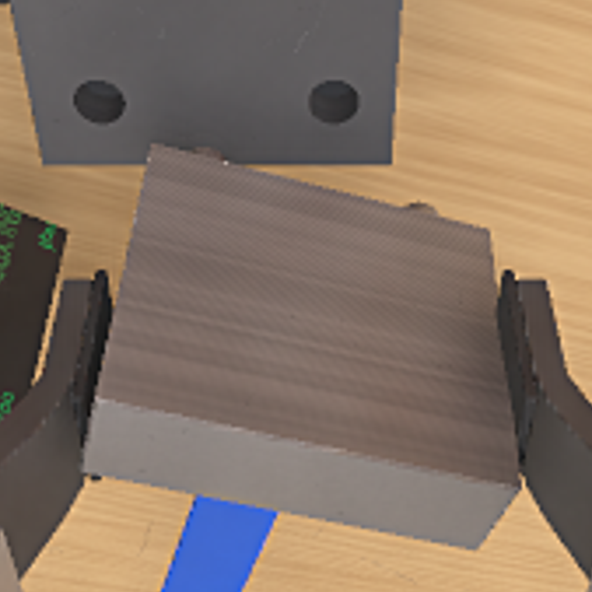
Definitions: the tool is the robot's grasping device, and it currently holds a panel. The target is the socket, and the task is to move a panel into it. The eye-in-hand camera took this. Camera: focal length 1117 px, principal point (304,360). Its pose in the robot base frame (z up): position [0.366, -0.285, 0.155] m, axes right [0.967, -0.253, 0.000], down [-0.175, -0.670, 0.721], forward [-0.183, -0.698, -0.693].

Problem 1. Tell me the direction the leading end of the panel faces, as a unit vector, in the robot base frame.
[0.03, -0.01, -1.00]

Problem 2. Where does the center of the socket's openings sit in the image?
(216,102)

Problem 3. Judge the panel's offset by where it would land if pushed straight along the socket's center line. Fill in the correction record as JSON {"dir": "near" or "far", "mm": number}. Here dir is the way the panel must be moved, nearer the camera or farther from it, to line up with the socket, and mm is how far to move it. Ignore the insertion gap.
{"dir": "near", "mm": 13.7}

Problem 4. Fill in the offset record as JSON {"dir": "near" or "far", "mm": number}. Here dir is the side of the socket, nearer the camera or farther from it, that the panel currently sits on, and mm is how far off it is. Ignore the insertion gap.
{"dir": "far", "mm": 13.7}

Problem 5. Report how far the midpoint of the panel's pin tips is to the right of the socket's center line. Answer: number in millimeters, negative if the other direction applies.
14.3

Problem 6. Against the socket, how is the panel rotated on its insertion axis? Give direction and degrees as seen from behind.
Clockwise 16°

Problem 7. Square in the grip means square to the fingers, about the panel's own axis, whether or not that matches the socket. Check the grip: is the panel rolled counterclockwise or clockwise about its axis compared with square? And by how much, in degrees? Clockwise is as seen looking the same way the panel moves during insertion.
16 deg clockwise

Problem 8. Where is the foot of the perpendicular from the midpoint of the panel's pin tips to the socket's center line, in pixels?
(216,106)

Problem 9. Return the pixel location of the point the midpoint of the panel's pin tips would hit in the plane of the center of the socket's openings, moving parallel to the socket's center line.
(313,186)

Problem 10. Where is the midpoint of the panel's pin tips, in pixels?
(313,190)

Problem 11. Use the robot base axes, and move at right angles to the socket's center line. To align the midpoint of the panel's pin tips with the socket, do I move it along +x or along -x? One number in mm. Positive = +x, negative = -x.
-9.4

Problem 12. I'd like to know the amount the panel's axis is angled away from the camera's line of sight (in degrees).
38

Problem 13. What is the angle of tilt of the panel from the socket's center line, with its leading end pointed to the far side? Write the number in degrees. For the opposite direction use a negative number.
0

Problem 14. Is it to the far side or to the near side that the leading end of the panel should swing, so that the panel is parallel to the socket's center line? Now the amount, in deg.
0 deg

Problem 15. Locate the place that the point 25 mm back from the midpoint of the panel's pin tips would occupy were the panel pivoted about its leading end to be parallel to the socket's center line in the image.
(314,307)

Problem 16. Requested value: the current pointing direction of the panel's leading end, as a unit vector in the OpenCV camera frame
[0.04, -0.72, 0.69]

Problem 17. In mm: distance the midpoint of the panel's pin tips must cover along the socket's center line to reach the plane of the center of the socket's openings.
1.0 mm

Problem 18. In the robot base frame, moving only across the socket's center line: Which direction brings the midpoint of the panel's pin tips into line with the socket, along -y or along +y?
+y

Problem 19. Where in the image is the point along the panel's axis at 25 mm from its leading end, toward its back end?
(307,307)
